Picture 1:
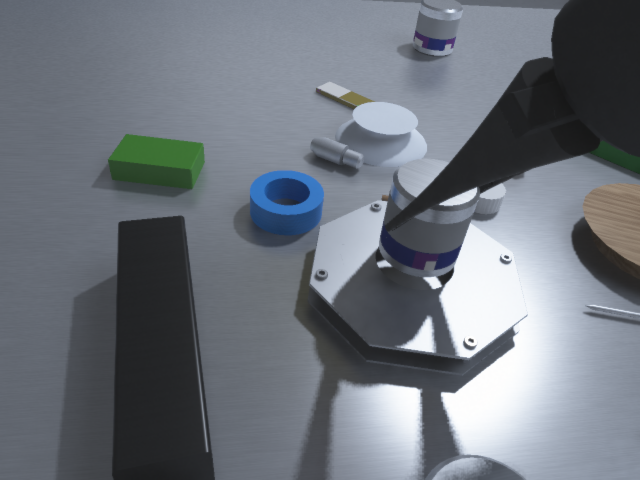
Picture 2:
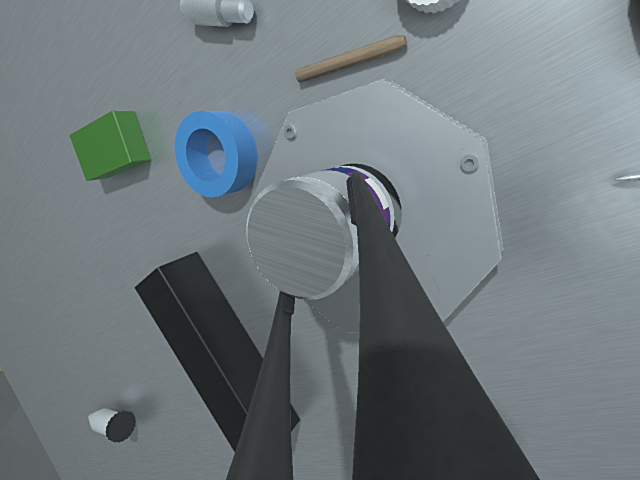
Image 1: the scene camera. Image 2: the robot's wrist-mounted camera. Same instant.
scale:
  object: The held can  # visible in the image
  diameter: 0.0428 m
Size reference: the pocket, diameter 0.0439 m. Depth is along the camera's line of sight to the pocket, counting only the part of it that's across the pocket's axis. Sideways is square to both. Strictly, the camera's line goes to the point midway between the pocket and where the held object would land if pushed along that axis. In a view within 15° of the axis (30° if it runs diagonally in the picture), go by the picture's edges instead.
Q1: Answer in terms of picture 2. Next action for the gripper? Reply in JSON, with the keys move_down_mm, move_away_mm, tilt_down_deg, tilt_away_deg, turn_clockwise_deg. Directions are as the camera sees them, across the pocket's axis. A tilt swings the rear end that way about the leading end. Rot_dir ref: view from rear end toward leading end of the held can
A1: {"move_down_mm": 0.4, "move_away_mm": 0.0, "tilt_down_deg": 0, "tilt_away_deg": 0, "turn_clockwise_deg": 0}
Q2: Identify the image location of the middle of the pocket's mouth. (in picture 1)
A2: (414, 260)
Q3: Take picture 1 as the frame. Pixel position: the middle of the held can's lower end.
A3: (417, 251)
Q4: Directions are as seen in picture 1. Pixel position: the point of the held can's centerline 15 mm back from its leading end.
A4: (422, 230)
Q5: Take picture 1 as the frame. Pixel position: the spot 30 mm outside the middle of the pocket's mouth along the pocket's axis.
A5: (426, 218)
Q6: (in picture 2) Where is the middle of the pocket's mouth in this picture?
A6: (355, 211)
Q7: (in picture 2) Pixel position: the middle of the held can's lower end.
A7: (348, 214)
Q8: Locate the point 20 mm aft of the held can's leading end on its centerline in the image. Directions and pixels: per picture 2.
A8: (328, 224)
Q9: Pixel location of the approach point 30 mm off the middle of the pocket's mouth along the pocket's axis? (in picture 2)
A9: (325, 227)
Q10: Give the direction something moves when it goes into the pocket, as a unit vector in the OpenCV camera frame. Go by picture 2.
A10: [0.47, -0.27, 0.84]
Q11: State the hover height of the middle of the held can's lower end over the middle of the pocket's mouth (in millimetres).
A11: 6.5
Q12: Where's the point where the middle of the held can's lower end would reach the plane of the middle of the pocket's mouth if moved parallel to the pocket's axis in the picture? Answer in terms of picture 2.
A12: (354, 211)
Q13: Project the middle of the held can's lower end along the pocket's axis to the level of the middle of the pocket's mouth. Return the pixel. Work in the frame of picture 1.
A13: (414, 260)
